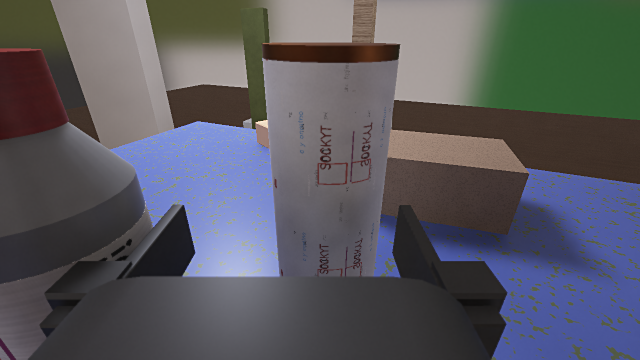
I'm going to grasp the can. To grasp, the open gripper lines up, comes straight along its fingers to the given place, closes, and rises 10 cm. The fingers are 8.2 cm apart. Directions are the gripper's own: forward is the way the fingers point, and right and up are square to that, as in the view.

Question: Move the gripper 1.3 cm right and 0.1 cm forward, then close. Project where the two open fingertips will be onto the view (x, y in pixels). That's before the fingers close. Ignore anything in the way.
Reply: (223, 227) and (426, 227)

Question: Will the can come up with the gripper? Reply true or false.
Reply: false

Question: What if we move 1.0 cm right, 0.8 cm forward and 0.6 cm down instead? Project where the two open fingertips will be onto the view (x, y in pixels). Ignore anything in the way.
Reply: (223, 230) and (412, 230)

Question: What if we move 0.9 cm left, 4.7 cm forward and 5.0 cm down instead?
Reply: (221, 250) and (353, 250)
